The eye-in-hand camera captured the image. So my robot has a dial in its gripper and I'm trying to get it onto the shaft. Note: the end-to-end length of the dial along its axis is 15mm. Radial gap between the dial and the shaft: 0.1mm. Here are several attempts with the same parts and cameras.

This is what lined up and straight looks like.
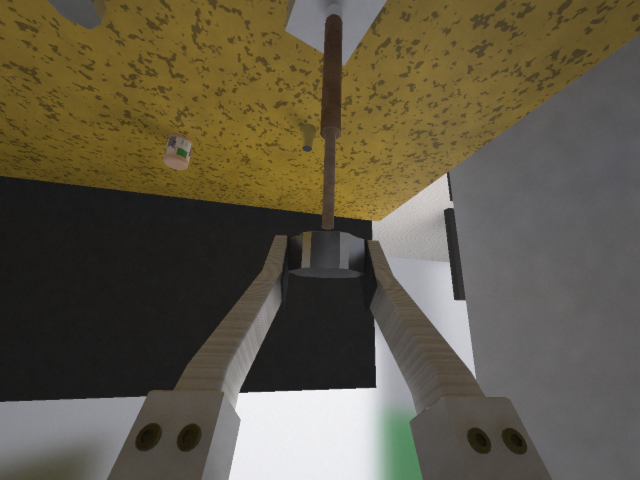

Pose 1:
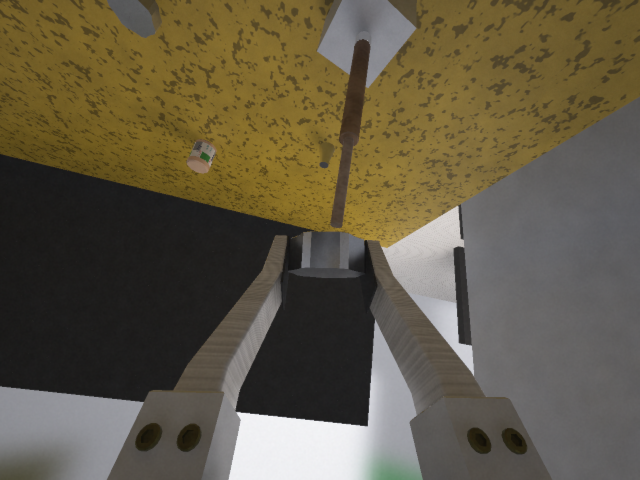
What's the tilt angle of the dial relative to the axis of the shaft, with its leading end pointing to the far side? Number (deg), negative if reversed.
-5.9

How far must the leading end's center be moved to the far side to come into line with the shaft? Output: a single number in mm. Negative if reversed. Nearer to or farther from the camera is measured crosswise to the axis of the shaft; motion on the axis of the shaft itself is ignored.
-2
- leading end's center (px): (327, 241)
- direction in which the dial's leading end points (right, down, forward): [0.04, -0.96, 0.27]

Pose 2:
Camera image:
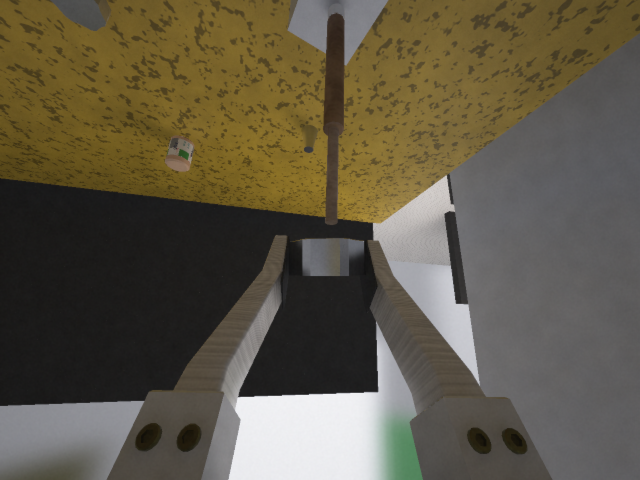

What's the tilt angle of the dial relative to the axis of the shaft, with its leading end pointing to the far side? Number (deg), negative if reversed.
-10.0

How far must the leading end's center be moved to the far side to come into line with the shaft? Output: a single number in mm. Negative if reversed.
-1
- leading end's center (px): (326, 242)
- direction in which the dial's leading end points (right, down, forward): [-0.01, -0.99, 0.12]
